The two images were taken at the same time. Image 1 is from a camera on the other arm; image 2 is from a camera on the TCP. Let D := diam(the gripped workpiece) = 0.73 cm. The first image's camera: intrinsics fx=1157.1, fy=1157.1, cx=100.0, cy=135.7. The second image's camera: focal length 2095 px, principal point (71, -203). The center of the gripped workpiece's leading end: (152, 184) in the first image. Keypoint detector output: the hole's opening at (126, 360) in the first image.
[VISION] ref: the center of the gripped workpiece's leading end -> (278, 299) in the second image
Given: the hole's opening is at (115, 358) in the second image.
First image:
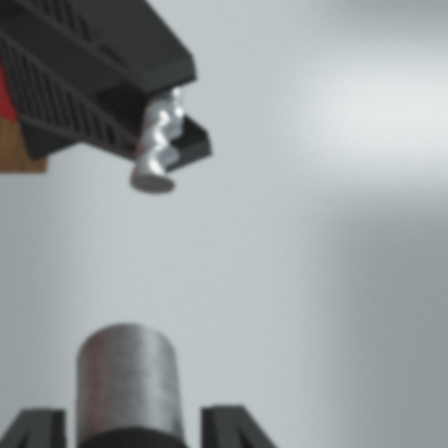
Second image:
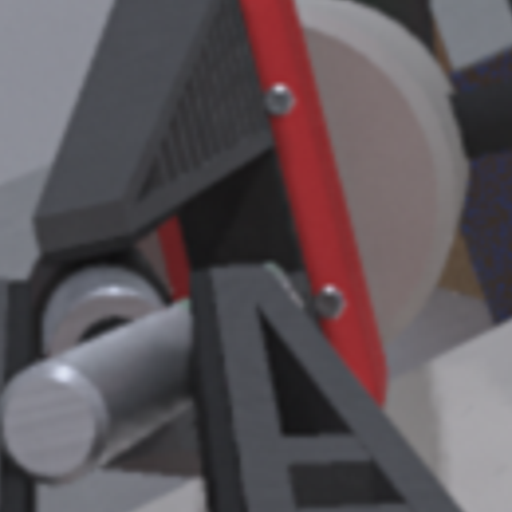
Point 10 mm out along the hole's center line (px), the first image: (124, 316)
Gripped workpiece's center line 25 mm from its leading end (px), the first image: (159, 144)
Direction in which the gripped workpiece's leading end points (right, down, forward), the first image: [-0.09, 0.24, -0.97]
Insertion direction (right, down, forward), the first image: [0.01, 0.51, -0.86]
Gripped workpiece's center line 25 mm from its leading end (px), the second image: (228, 326)
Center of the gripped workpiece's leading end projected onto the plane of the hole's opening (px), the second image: (251, 274)
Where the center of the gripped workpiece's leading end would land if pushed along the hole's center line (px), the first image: (160, 267)
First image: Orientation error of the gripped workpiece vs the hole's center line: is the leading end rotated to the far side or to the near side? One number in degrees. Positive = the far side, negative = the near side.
-17
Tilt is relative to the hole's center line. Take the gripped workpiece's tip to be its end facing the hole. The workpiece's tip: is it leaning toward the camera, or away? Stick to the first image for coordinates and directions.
toward
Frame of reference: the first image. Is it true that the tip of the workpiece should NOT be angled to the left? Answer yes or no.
yes
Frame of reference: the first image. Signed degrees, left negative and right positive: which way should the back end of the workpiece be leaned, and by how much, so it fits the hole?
-5°
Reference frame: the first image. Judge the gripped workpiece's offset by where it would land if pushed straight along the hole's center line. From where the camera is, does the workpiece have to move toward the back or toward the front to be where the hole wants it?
back
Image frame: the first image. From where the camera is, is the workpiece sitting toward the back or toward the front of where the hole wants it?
front
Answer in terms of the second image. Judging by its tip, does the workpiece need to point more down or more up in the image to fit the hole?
up
